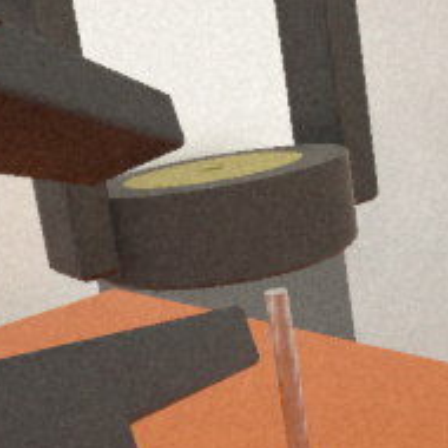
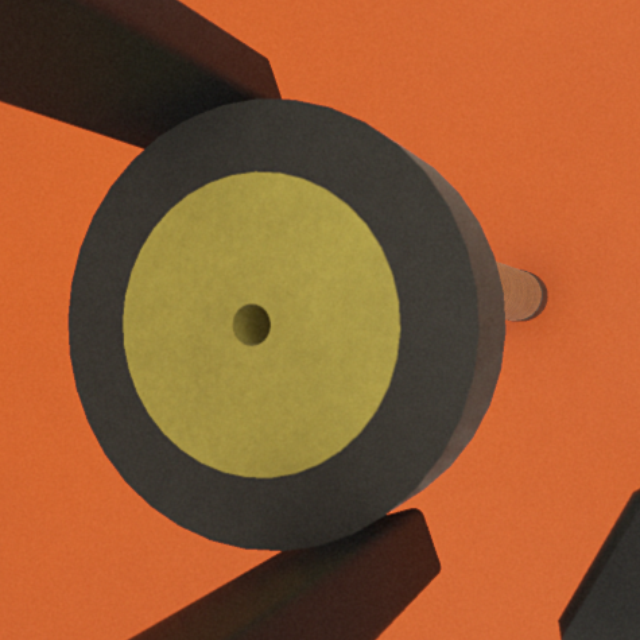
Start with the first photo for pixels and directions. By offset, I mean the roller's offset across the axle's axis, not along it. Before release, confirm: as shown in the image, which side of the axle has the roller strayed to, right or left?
Left
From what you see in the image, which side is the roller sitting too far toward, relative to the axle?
The left
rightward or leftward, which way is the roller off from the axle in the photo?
leftward
